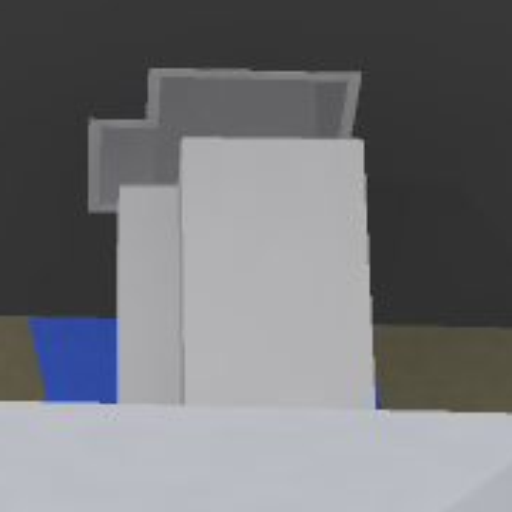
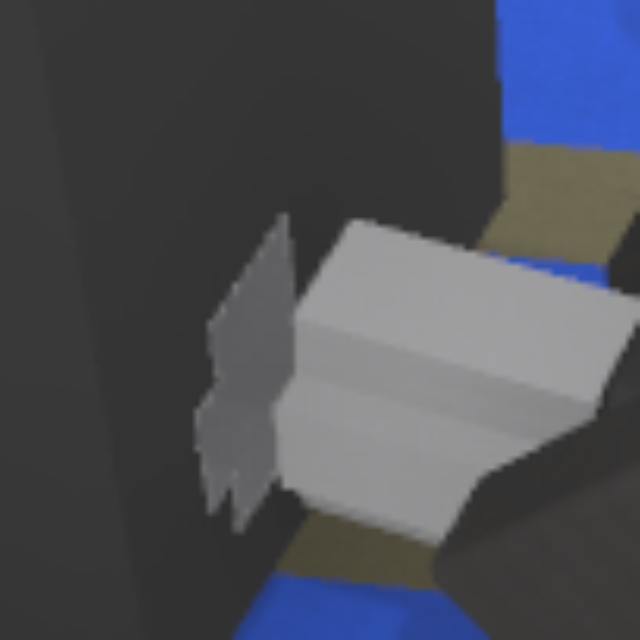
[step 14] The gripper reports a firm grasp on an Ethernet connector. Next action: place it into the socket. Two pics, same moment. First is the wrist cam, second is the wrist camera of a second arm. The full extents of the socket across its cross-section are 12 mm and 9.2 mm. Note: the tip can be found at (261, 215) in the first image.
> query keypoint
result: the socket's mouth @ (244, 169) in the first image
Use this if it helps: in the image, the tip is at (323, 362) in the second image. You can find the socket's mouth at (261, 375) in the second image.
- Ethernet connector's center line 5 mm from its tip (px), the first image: (264, 330)
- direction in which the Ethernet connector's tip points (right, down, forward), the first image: [0.00, -0.92, 0.40]
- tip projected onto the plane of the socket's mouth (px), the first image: (260, 151)

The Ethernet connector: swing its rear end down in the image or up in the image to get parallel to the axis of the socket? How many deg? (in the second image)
up, 1 degree

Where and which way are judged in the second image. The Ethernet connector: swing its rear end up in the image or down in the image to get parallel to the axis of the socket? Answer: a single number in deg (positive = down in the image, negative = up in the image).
-1

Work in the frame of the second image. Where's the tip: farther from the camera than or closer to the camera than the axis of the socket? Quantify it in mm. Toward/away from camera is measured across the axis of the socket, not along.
closer, 0.6 mm

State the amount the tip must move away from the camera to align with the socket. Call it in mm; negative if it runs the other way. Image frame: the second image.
0.6
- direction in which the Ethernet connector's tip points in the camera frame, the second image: [-0.93, -0.31, 0.22]

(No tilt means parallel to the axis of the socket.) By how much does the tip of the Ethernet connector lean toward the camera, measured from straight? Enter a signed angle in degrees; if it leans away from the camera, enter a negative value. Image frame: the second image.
3°

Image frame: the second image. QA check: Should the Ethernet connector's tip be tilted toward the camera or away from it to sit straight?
The tip should be tilted 3° away from the camera.

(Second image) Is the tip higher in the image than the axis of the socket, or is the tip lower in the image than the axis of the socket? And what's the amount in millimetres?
higher, 1.3 mm

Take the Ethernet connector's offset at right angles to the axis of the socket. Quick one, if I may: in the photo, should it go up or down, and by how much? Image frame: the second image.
Down, 1.3 mm
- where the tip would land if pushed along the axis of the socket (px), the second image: (263, 346)
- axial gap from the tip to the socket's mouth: 3.0 mm

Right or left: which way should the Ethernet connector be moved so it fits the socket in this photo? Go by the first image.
left

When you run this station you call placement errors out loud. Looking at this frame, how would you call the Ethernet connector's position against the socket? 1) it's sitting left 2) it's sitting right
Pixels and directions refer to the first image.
2
